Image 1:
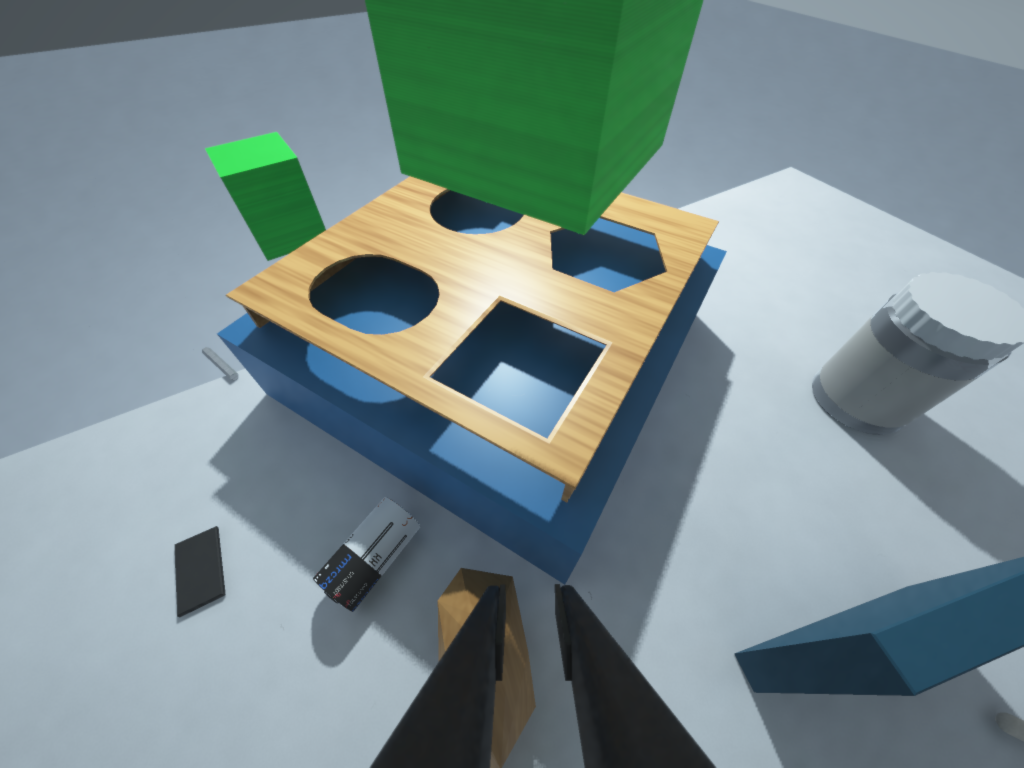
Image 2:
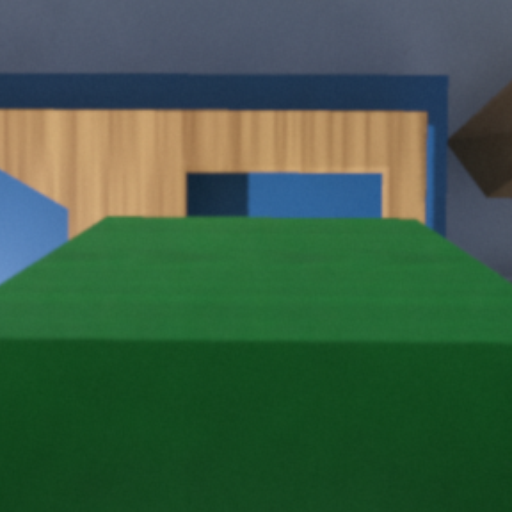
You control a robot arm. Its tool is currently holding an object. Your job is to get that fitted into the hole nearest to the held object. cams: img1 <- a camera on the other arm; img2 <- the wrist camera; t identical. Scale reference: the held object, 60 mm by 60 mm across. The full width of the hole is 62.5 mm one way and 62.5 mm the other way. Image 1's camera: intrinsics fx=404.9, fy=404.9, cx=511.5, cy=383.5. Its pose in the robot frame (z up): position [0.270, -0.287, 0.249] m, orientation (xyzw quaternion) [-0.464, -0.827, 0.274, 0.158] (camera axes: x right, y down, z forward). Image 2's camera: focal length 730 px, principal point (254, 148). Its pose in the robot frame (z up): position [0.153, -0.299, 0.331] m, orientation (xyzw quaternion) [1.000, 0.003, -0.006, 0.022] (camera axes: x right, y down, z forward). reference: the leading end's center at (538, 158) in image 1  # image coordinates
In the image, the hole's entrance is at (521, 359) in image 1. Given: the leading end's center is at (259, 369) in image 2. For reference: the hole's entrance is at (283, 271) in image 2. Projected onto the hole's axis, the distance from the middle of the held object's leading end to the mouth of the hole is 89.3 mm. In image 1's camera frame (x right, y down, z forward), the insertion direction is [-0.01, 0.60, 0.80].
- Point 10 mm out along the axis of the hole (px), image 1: (521, 345)
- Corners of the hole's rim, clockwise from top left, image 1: (500, 298), (607, 343), (547, 437), (428, 375)
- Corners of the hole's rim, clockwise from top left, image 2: (185, 172), (383, 173), (380, 369), (185, 367)
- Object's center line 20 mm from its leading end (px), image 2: (259, 410)
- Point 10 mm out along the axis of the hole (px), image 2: (284, 278)
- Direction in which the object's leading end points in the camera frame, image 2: [0.01, -0.04, 1.00]
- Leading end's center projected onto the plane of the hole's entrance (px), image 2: (261, 272)
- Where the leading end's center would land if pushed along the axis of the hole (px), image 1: (527, 349)

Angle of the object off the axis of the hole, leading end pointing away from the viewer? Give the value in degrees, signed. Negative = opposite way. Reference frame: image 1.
0.0

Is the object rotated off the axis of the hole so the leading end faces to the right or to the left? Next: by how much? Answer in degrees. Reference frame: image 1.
0.0 degrees

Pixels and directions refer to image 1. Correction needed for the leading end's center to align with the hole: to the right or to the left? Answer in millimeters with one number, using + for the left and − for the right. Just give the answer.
+2.9

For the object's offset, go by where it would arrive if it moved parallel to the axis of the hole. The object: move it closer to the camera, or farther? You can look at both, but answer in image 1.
Closer
